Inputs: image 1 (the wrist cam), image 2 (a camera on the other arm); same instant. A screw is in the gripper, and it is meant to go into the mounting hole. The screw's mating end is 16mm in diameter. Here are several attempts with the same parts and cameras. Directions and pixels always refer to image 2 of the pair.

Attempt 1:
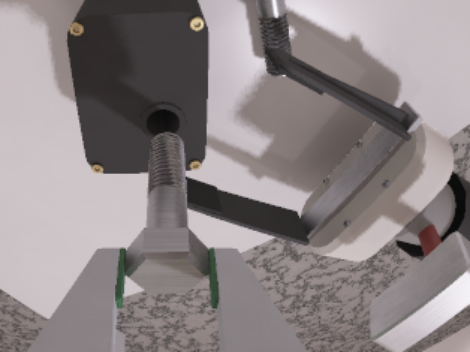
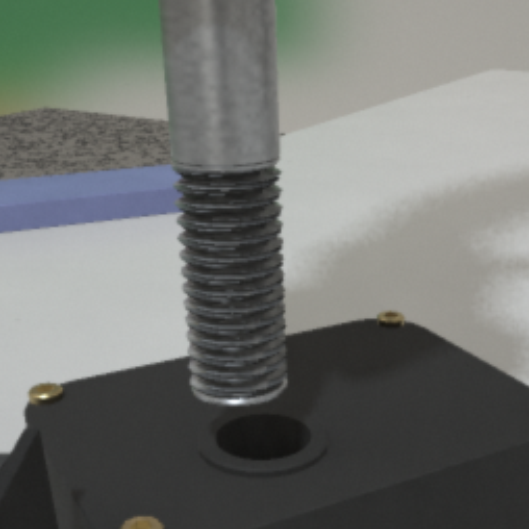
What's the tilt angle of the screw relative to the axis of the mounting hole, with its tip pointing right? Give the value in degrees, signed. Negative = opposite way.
0.9

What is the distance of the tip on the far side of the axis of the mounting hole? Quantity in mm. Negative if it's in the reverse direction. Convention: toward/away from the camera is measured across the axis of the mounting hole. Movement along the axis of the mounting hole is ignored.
-3.3

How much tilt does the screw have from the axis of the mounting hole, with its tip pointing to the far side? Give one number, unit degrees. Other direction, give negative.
-1.7
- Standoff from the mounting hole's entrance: 10.9 mm

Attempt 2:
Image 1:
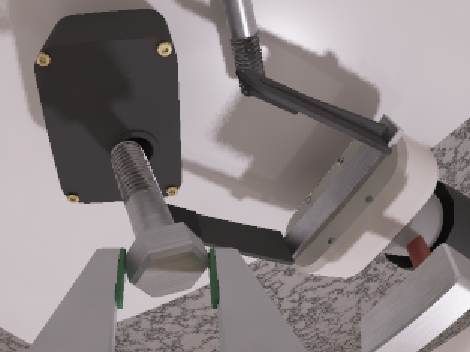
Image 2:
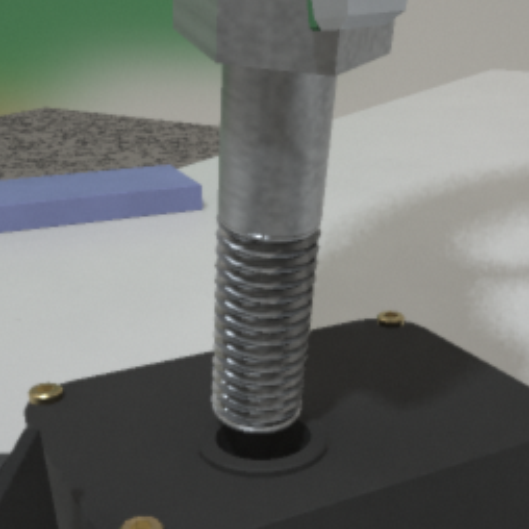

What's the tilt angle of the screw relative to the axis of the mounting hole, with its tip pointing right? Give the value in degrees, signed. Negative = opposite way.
-4.6

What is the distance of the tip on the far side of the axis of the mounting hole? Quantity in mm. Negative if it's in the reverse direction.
4.7

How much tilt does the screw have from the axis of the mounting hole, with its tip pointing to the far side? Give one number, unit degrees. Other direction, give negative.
10.7
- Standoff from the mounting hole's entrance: 3.2 mm

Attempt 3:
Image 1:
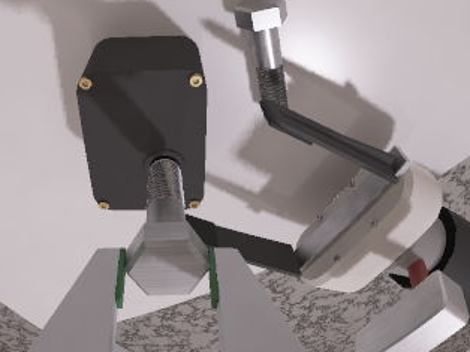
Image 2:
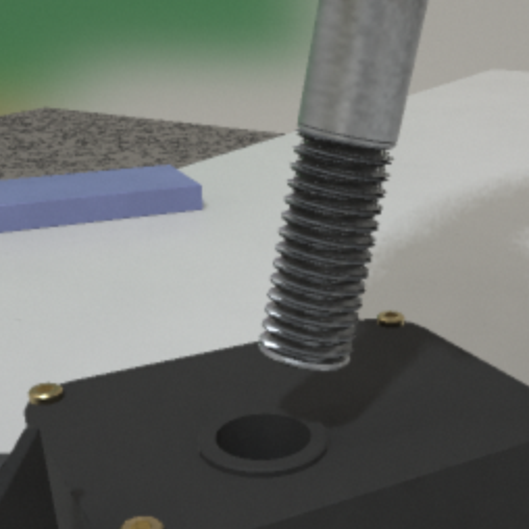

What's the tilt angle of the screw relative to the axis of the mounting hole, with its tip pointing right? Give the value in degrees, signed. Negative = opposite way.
-10.9

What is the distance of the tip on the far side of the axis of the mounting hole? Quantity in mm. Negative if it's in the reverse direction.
3.2

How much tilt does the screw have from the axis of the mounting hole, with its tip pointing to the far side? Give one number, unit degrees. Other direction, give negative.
-4.5
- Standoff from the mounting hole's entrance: 13.5 mm
